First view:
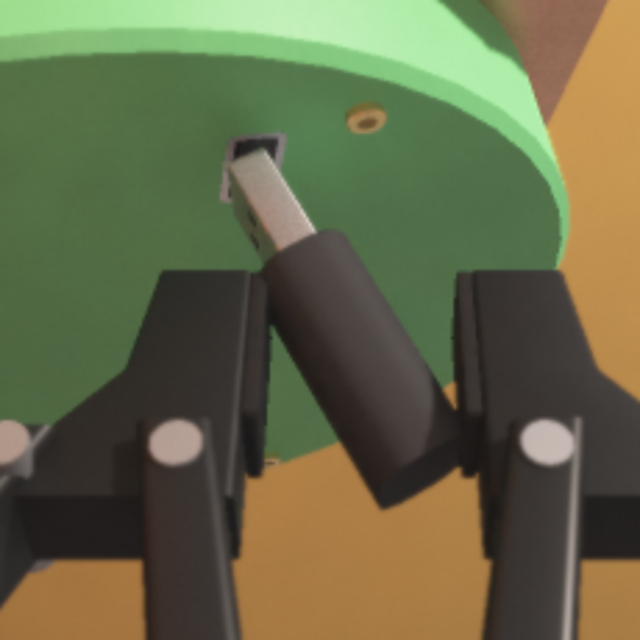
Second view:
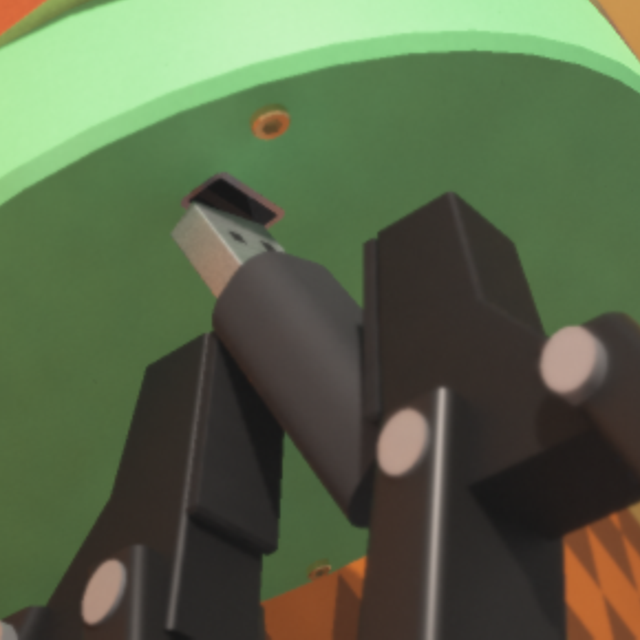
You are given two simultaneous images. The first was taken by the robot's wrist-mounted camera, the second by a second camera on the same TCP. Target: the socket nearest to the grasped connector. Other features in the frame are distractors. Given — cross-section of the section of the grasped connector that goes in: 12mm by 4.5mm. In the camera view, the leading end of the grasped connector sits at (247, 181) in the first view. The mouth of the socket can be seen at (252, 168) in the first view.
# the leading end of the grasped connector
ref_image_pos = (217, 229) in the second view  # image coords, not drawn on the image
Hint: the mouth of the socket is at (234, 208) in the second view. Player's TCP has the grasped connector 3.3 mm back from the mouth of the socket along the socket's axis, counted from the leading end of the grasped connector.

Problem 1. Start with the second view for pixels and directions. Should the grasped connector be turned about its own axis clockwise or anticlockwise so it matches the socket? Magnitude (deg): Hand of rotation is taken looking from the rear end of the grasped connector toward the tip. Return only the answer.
9 deg clockwise
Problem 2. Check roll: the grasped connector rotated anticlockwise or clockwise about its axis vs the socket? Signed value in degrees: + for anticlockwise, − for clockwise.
9
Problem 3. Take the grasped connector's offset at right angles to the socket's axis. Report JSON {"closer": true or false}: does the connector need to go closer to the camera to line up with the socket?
{"closer": false}
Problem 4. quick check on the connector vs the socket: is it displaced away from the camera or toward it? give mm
toward the camera, 2.1 mm
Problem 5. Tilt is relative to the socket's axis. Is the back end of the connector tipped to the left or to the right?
right
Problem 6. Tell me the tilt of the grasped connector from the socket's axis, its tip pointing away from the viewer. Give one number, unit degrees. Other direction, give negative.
9
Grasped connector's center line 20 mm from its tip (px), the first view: (337, 329)
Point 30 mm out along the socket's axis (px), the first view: (300, 418)
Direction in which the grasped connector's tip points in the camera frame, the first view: [-0.50, -0.75, 0.43]
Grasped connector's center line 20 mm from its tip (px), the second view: (310, 347)
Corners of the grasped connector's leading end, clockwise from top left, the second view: (191, 199), (263, 224), (241, 257), (168, 234)
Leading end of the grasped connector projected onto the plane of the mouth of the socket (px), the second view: (210, 205)
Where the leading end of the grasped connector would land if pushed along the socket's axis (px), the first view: (242, 155)
